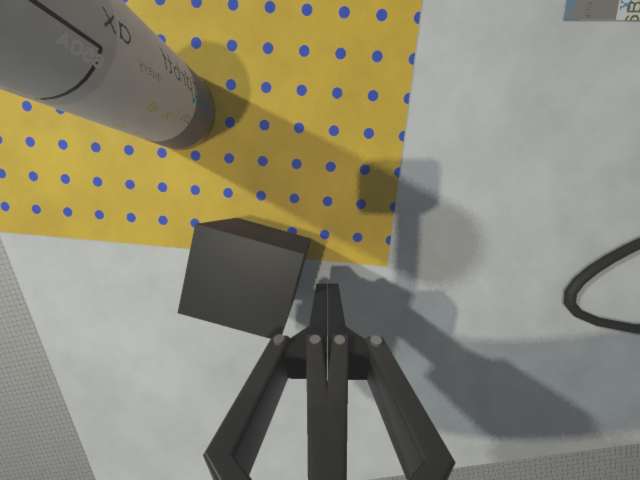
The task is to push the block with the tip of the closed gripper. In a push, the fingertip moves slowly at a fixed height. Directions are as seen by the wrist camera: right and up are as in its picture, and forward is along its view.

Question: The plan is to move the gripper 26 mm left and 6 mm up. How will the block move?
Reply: It slides along with almost no turn.

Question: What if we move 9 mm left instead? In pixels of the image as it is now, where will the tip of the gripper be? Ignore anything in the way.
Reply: (312, 295)

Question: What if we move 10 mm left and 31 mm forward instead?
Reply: (312, 285)

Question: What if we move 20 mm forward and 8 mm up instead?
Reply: (326, 277)
